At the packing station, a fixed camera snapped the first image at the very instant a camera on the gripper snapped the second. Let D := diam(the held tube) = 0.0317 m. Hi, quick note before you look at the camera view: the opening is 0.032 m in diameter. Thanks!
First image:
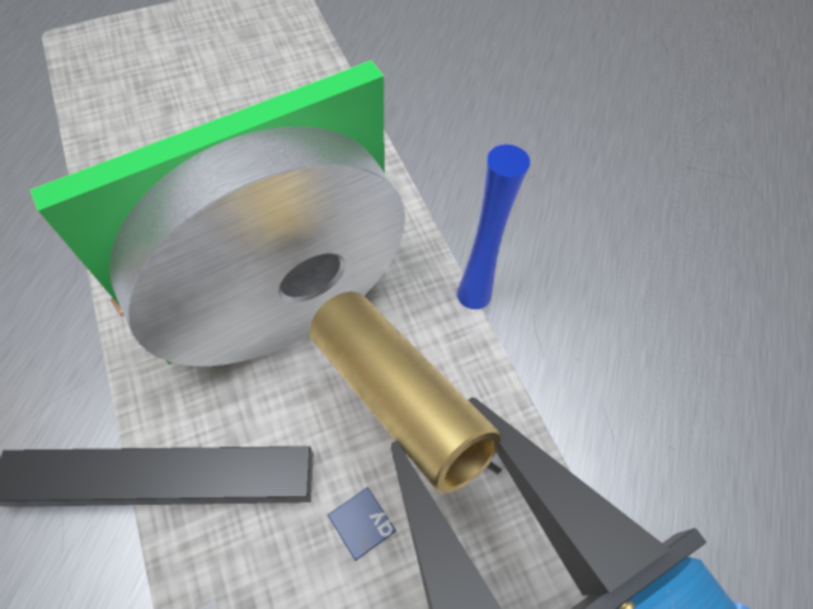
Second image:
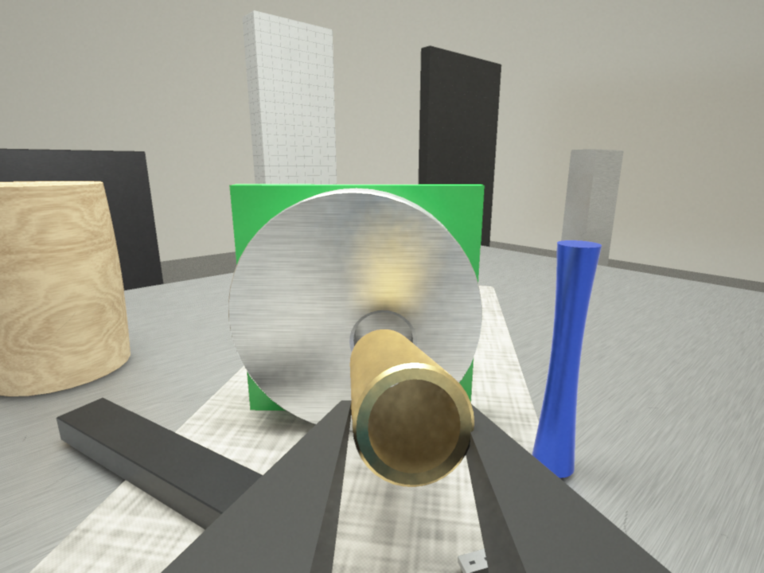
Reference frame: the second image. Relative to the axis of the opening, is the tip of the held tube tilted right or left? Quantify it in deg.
Left, 5°
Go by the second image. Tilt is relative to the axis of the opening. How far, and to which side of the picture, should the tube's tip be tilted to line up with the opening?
5° to the right
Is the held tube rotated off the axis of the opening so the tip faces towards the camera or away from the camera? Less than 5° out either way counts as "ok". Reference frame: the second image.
Away
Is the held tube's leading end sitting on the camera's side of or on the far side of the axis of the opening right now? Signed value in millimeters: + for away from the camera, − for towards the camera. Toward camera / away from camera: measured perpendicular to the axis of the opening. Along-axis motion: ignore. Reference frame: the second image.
-1.0
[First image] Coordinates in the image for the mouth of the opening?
[312, 278]
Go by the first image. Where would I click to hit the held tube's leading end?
[339, 320]
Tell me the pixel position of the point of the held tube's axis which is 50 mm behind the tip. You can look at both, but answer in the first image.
[402, 388]
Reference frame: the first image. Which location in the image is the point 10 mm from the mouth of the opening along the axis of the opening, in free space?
[322, 294]
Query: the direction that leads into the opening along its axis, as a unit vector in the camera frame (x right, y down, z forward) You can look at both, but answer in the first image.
[-0.50, -0.76, 0.40]
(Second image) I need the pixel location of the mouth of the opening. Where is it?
[383, 342]
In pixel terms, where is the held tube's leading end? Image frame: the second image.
[383, 362]
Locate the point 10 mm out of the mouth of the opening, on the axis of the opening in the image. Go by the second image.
[382, 349]
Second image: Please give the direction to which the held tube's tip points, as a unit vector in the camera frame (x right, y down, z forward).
[-0.09, 0.02, 1.00]
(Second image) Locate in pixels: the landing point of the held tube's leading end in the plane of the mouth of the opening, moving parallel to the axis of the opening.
[384, 340]
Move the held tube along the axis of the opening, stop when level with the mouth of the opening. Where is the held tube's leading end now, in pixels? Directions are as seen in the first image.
[314, 277]
